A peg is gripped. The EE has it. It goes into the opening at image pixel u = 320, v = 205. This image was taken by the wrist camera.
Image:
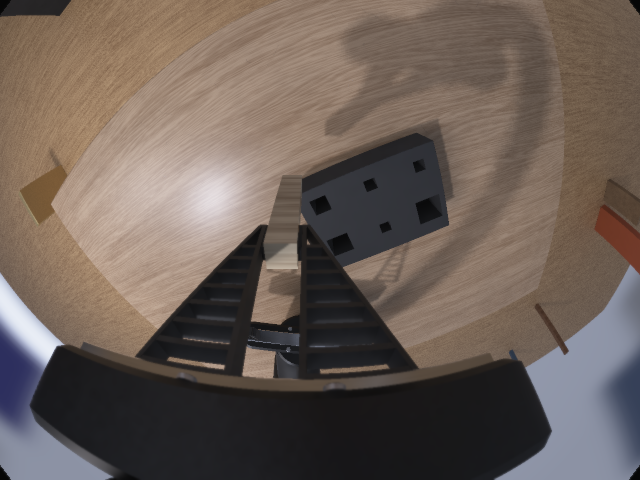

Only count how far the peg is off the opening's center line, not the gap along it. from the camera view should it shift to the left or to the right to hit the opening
to the right

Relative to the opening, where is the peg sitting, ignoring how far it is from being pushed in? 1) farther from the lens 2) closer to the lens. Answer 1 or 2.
2

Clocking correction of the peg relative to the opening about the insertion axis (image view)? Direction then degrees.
CCW 26 deg

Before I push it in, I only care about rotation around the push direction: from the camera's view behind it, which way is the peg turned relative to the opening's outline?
Clockwise

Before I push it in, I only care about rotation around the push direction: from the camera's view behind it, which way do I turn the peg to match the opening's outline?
Counterclockwise
